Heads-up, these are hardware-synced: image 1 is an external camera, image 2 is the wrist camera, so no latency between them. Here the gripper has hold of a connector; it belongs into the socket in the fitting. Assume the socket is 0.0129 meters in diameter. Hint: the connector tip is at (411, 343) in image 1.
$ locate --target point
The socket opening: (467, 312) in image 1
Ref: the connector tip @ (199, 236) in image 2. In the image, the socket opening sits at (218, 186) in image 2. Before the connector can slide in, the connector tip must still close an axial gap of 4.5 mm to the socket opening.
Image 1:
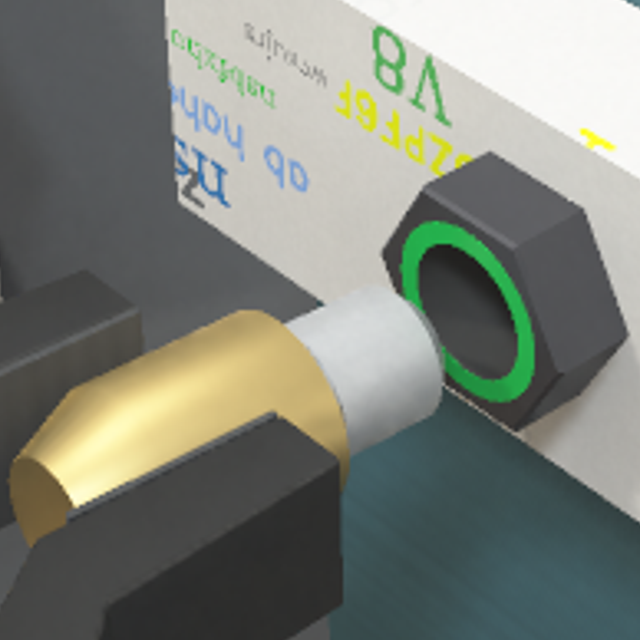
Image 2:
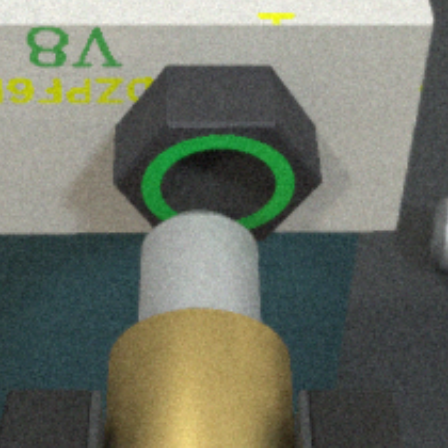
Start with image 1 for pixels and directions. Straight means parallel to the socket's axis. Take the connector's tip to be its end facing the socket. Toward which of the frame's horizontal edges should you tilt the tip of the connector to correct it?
Toward the top edge
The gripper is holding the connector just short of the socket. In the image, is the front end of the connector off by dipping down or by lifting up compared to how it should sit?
down
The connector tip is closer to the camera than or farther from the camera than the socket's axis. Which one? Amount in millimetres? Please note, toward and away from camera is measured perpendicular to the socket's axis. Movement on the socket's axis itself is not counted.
3.1 mm farther
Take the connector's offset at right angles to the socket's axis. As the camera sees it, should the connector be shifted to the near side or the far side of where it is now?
the near side
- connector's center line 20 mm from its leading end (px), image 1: (224, 436)
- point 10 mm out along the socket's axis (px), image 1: (379, 361)
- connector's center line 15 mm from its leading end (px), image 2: (199, 374)
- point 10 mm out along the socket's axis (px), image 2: (222, 271)
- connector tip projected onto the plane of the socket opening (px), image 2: (198, 199)
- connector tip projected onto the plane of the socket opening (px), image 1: (450, 322)
